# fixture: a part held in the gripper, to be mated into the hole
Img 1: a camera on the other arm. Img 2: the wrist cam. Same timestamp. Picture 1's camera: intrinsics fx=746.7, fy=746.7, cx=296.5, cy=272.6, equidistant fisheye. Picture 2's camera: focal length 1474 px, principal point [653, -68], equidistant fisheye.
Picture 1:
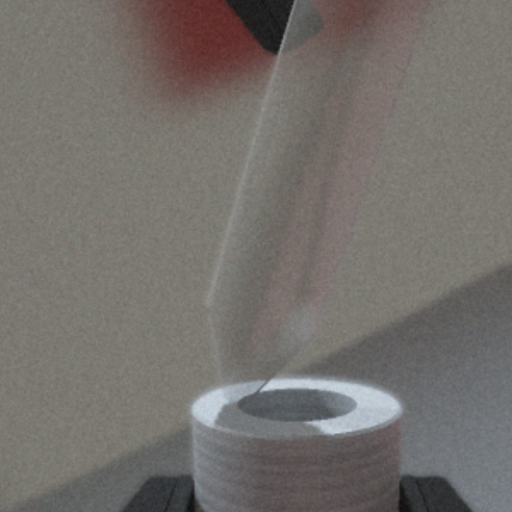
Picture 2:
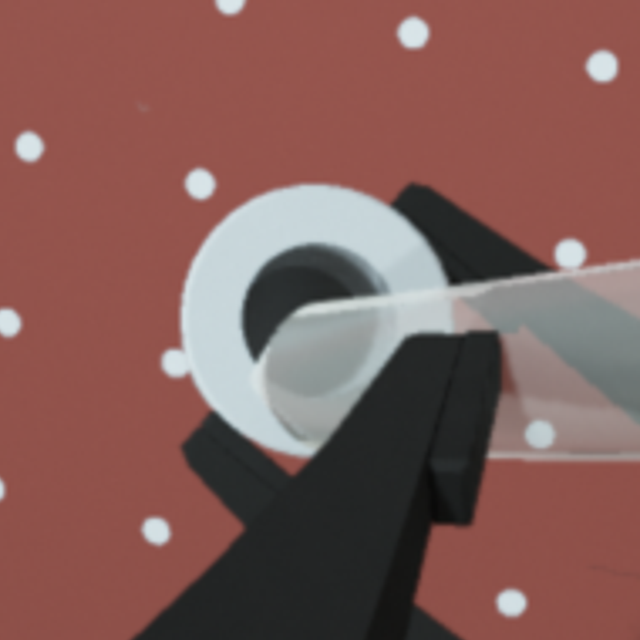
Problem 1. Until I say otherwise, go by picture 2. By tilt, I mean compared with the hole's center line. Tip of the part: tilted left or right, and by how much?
Left by 25°
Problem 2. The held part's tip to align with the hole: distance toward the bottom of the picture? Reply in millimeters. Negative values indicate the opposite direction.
-5.8
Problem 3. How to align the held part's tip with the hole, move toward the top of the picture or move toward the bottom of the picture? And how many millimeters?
5.8 mm up
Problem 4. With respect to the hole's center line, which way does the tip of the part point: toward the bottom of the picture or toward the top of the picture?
Down
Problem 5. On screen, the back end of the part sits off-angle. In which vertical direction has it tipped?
Up
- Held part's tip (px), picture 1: [235, 396]
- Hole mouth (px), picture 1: [297, 403]
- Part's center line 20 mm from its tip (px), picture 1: [281, 252]
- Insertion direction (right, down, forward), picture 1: [0.00, 0.99, 0.10]
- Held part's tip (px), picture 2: [266, 379]
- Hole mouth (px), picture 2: [319, 320]
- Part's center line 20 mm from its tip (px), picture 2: [384, 375]
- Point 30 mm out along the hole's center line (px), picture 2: [355, 302]
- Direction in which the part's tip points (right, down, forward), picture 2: [-0.68, 0.26, 0.69]
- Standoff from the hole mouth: 0.8 mm
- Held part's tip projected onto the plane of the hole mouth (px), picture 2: [266, 379]
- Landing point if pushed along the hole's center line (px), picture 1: [235, 403]
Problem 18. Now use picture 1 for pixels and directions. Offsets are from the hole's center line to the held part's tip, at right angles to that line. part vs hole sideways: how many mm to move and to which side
7.5 mm, right
